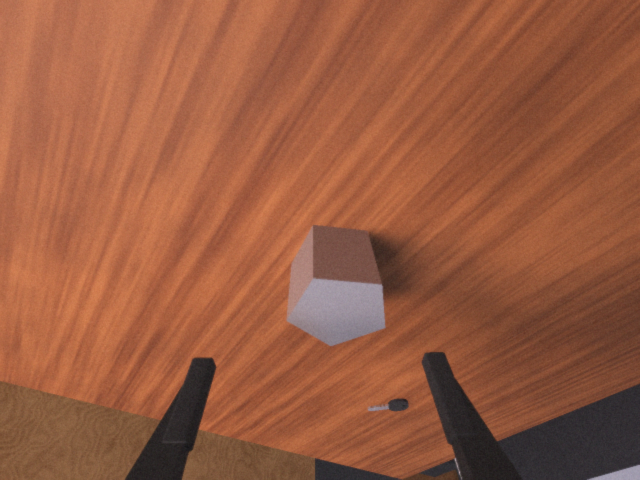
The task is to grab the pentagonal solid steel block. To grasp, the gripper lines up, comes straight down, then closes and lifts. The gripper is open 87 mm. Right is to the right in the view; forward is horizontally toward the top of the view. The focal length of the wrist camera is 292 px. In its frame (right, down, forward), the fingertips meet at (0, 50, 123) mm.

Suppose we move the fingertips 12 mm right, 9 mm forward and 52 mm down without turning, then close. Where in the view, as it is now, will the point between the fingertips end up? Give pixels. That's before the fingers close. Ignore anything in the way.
(339, 263)

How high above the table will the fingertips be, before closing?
16 mm

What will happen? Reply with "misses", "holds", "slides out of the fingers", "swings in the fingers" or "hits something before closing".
holds
